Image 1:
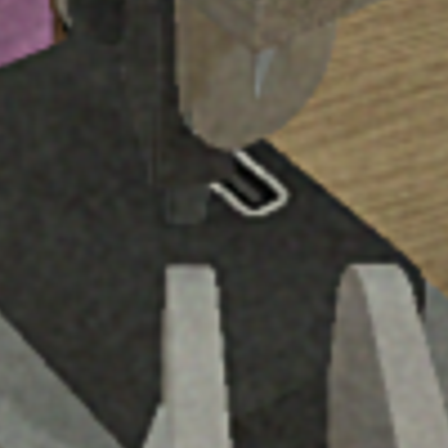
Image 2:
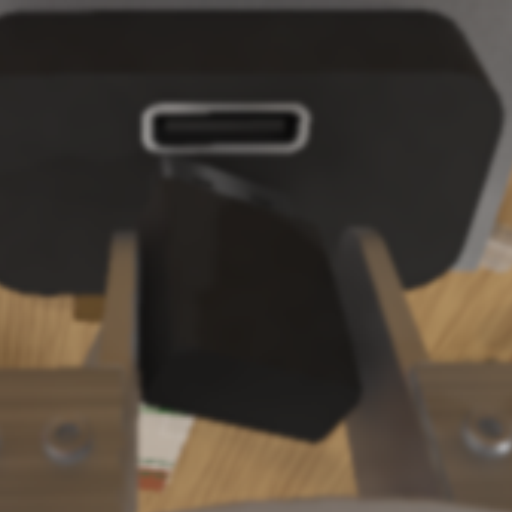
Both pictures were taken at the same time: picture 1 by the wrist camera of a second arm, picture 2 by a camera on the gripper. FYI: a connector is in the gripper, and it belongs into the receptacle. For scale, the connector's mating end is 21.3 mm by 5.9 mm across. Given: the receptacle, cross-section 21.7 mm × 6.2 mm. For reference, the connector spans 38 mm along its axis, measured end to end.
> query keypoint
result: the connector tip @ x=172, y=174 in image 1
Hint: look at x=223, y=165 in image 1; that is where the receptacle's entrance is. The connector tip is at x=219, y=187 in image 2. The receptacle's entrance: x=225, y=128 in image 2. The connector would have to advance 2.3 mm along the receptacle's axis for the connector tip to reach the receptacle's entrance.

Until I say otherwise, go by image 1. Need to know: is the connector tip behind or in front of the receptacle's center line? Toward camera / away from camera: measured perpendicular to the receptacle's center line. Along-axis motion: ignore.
In front

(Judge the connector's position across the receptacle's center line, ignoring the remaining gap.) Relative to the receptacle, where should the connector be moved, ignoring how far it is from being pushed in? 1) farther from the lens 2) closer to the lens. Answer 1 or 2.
1

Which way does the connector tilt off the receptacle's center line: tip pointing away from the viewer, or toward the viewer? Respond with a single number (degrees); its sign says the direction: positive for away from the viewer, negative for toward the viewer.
2

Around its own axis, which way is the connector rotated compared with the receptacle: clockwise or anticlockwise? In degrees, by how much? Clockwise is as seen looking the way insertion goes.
Clockwise, 25°

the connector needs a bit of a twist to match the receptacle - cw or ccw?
ccw

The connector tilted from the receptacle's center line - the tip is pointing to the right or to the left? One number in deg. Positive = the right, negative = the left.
-2

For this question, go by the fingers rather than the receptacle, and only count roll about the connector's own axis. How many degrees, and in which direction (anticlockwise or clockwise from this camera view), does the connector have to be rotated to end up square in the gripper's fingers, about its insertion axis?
25°, anticlockwise

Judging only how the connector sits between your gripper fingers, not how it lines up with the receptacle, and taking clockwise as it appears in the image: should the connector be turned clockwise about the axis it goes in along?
No
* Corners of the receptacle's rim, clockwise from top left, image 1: x=163, y=135, x=196, y=121, x=285, y=197, x=252, y=213
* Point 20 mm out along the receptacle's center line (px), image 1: x=228, y=58
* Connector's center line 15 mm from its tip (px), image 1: x=177, y=96
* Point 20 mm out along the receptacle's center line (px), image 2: x=235, y=221
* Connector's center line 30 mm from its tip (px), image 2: x=245, y=343
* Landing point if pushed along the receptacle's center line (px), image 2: x=218, y=177
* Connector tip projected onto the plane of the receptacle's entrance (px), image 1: x=172, y=186

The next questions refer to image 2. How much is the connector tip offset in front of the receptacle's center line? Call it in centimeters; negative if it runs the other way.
-0.89

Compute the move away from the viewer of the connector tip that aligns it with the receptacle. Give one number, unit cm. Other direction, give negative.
-0.89

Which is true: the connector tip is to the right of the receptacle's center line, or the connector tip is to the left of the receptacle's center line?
Left

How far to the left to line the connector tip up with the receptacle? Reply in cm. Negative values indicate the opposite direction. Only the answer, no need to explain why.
-0.17
